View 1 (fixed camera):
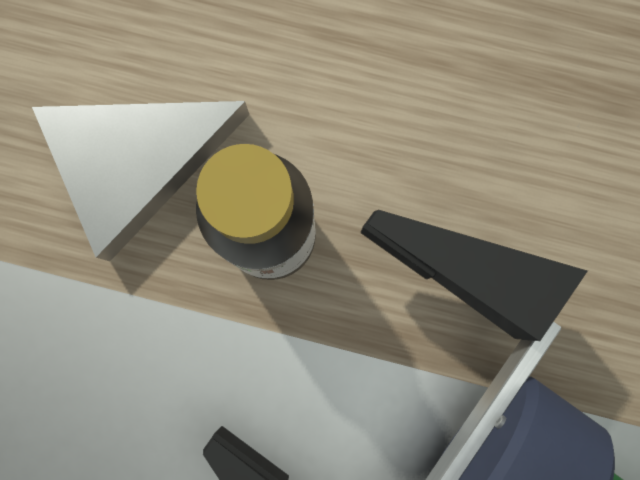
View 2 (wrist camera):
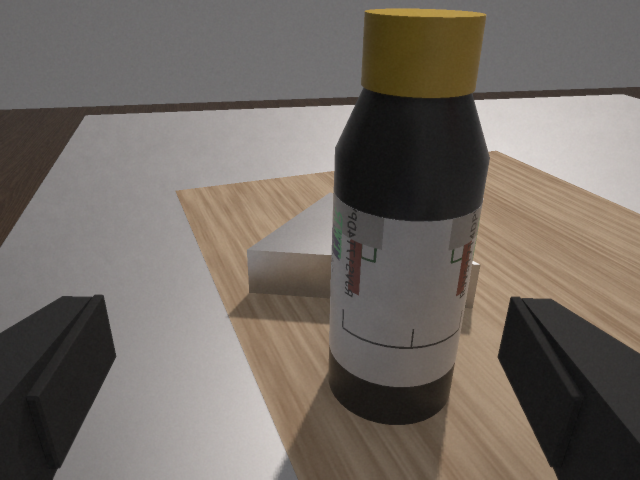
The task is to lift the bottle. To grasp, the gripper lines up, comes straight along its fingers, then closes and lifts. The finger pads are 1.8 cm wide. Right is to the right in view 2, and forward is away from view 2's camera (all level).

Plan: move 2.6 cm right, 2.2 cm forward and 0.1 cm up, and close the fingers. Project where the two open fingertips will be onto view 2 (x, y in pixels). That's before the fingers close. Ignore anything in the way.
(236, 276) and (573, 277)

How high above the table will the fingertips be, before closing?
4.6 cm

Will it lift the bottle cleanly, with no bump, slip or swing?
No.
